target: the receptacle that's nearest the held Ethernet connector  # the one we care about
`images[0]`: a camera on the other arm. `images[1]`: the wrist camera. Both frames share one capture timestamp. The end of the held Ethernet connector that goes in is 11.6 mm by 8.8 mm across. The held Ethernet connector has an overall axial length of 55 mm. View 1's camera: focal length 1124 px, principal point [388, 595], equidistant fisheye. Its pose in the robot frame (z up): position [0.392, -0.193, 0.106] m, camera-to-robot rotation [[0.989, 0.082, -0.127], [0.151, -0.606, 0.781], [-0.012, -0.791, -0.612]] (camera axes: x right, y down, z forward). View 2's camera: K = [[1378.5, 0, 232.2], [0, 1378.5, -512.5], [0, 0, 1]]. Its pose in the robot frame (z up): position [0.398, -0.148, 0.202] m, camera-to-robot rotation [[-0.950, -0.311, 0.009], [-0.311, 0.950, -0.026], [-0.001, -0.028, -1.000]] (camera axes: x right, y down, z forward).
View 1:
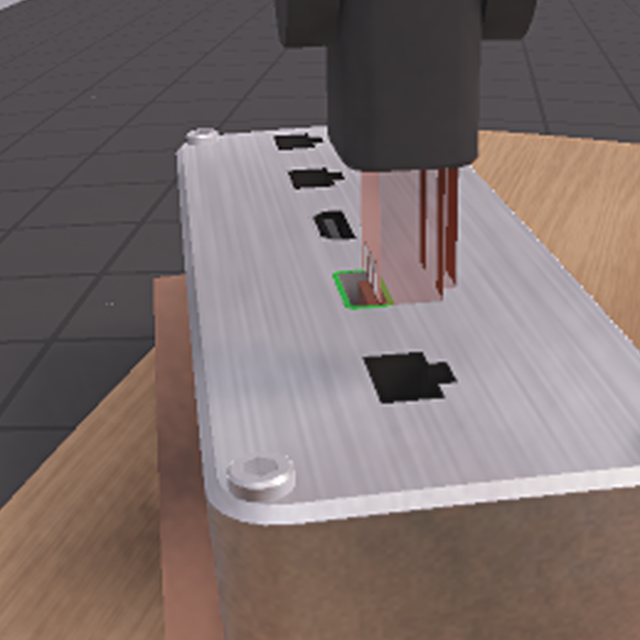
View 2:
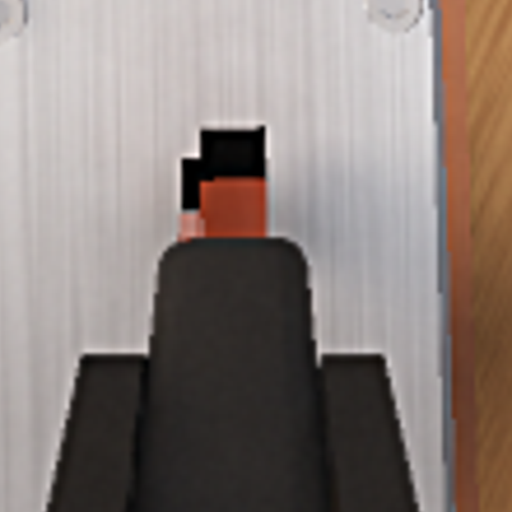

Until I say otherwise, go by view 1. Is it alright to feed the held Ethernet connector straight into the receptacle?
Yes. It's lined up and straight, so push it straight in.
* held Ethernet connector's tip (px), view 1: [401, 284]
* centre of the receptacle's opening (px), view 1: [402, 376]
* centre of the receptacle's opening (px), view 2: [234, 184]
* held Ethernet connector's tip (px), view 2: [235, 237]
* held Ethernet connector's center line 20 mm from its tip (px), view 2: [234, 356]
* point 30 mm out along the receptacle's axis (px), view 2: [234, 348]
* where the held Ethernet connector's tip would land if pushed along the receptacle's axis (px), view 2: [234, 183]
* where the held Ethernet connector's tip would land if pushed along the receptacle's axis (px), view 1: [401, 376]

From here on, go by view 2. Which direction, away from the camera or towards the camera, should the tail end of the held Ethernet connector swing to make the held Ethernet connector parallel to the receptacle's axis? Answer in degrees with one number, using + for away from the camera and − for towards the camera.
0
